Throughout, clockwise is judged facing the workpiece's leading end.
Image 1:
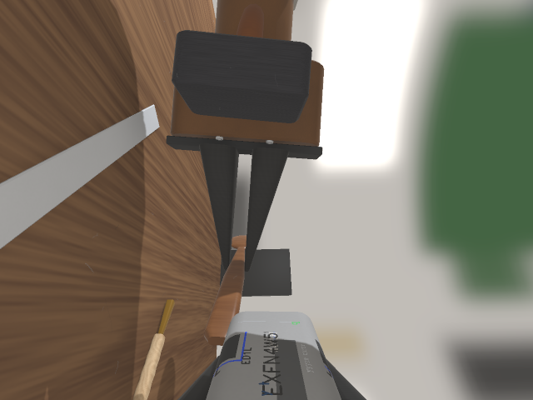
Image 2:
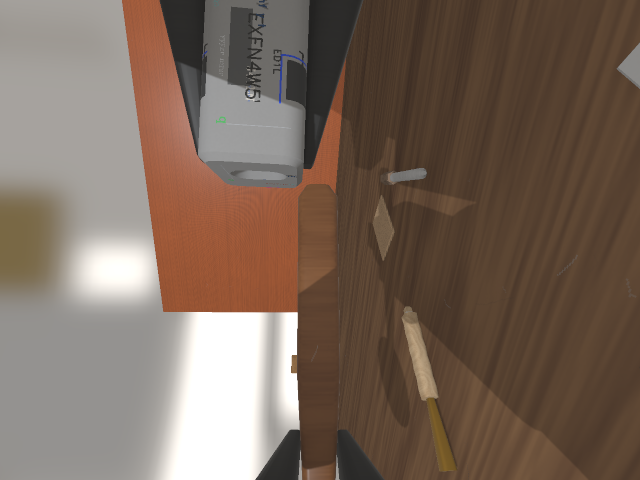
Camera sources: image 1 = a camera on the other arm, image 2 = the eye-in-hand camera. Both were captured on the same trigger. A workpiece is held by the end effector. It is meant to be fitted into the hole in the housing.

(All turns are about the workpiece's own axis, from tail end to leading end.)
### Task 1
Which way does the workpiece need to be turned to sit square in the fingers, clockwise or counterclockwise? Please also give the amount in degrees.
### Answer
0 deg
